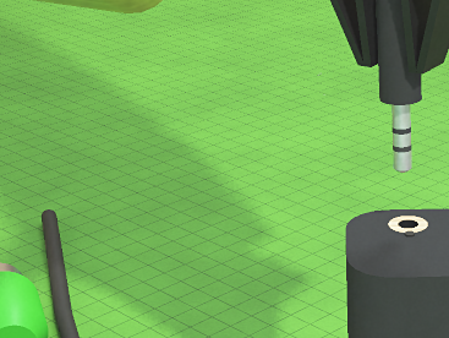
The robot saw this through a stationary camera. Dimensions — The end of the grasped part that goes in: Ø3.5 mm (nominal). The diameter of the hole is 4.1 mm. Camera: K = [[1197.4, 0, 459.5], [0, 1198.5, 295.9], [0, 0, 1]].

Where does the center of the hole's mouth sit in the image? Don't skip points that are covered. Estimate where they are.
(408, 224)
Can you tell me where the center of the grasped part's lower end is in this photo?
(402, 170)
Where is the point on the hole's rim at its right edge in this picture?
(418, 224)
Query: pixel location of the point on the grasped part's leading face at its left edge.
(396, 170)
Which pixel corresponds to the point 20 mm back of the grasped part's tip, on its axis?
(399, 67)
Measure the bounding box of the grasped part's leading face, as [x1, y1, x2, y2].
[396, 168, 409, 172]
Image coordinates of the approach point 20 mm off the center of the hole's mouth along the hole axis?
(408, 128)
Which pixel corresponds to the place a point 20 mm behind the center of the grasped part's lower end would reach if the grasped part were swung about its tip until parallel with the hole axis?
(403, 68)
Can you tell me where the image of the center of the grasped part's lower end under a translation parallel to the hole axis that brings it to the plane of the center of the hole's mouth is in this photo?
(402, 229)
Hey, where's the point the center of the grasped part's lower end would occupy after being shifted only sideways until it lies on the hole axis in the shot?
(408, 165)
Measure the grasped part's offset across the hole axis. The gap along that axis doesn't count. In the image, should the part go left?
No
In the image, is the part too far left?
Yes
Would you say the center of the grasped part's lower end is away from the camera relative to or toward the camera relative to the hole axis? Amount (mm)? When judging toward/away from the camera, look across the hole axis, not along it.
Toward, 2.3 mm
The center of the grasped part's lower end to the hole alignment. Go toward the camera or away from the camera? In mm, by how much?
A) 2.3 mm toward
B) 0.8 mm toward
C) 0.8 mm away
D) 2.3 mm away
D
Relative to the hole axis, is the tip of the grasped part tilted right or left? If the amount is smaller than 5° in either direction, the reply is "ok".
ok
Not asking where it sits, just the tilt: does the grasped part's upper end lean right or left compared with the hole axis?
Left
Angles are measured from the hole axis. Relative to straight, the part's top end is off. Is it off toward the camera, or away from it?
away
